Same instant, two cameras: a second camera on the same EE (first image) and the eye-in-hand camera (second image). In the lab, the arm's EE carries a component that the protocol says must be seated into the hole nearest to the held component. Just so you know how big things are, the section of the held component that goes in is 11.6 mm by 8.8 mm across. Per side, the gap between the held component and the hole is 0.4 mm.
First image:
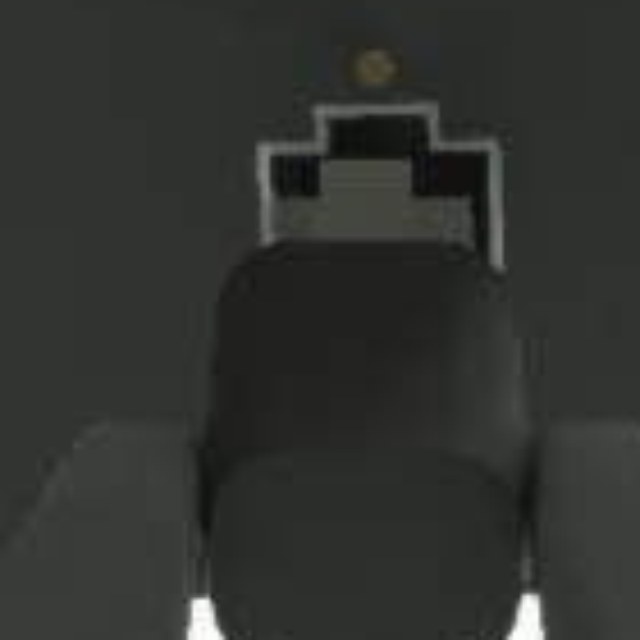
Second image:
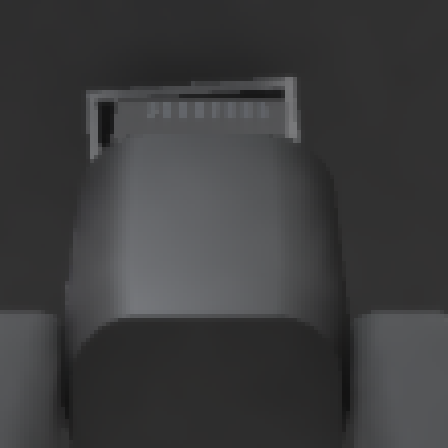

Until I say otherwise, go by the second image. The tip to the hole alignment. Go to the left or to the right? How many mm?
left, 0.8 mm
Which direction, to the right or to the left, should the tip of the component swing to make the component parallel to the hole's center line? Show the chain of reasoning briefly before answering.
Tip at (206, 148)
30 mm back along its center line: (206, 317)
If it were straight, that would be at (254, 305)
The difference has a component of 48.8 px to the left
At about 17.99 px/mm, that's 48.8 / 17.99 = 2.7 mm
Its rear end leans asin(2.7 / 30) = 5° that way, so its tip points to the right
Final answer: left
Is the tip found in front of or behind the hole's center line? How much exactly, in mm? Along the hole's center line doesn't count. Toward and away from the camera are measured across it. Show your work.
The second image: tip at (206, 148), hole at (193, 147)
The first image: tip at (365, 253), hole at (381, 214)
Let g be the gap along the axis, d the offset away from the second image's camera, and s the offset to the right in the second image
s ≈ 0.8 mm
In the second image it looks 0.3 mm out along the axis: 0.3 g + 0.95 d - 0.01 s = 0.3
In the first image it looks 2.3 mm out along the axis: 0.34 g - 0.82 d + 0.46 s = 2.3
Solving: g = 3.7 mm, d = -0.8 mm
Final answer: in front, 0.8 mm
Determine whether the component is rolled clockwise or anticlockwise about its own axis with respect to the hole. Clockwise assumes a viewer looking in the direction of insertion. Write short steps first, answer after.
Across its tip, its midline runs from (116, 148) to (297, 148)
Matched to the hole, that would run from (116, 151) to (297, 144)
So it's rolled about 2° clockwise
Final answer: clockwise
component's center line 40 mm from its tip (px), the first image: (365, 533)
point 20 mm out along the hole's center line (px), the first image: (348, 341)
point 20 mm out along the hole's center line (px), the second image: (221, 245)
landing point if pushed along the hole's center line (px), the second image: (201, 131)
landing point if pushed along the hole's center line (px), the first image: (371, 231)
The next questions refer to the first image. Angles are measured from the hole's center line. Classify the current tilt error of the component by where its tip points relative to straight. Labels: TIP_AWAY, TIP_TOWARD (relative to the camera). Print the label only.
TIP_AWAY
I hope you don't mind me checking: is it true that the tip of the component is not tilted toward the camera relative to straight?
Yes
